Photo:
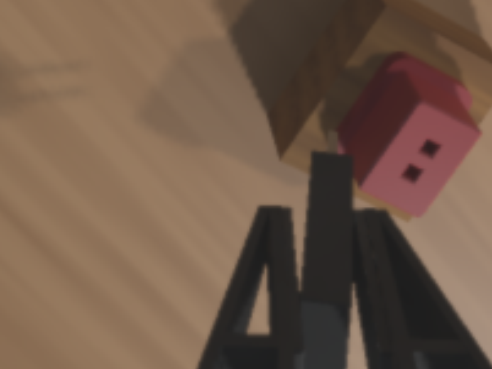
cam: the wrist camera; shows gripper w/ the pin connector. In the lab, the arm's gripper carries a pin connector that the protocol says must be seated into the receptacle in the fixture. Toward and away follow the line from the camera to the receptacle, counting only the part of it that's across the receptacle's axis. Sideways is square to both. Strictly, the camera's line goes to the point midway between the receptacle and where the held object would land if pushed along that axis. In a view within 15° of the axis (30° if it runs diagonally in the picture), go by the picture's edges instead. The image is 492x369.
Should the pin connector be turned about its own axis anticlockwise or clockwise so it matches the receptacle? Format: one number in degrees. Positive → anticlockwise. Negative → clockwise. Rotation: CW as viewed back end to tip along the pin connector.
-31

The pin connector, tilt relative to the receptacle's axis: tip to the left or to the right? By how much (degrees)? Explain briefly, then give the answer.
Tip at (332, 149)
30 mm back along its center line: (324, 305)
If it were straight, that would be at (392, 305)
The difference has a component of 62.2 px to the left
At about 8.21 px/mm, that's 62.2 / 8.21 = 7.6 mm
Its back end leans asin(7.6 / 30) = 15° that way, so its tip points to the right
Answer: 15 deg right

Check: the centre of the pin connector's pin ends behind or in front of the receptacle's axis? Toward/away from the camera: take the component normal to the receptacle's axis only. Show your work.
Tip at (332, 149), receptacle at (420, 161)
Gap along the axis ≈ 1.8 mm
Pushed straight in, it lands at (329, 142)
Its miss has a component of 55.9 px toward the viewer
Scale that way ≈ 5.32 px/mm
Offset = 55.9 / 5.32 = 10.5 mm
Answer: in front
